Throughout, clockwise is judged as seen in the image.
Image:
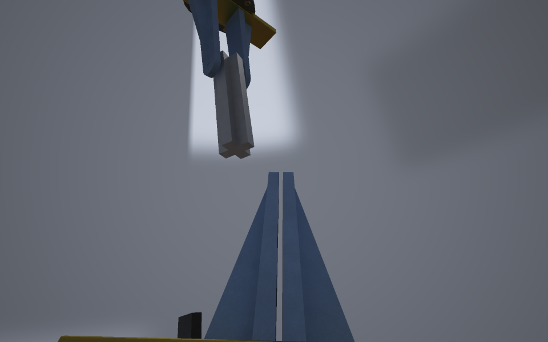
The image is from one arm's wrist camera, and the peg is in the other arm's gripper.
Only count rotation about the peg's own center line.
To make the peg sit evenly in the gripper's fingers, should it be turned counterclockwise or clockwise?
counterclockwise
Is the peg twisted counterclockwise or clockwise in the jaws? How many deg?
clockwise, 20°
